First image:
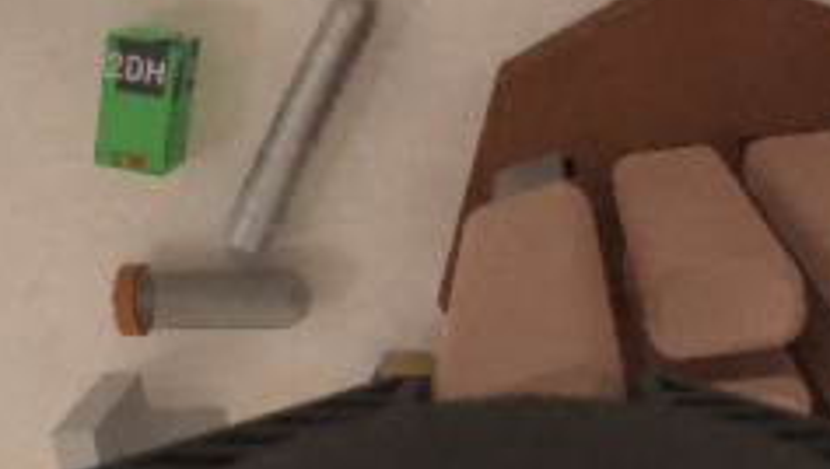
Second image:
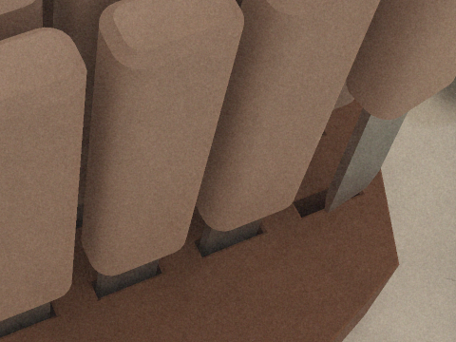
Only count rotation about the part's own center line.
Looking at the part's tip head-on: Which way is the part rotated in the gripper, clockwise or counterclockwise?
Clockwise
